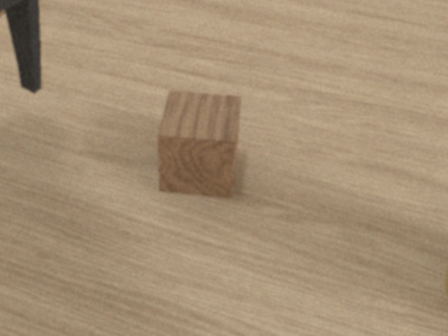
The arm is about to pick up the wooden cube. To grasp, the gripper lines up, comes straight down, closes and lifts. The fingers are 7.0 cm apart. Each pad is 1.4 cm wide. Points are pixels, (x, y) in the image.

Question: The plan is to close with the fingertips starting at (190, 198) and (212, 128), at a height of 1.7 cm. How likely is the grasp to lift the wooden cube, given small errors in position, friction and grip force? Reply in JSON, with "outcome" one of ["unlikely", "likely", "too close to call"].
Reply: {"outcome": "too close to call"}
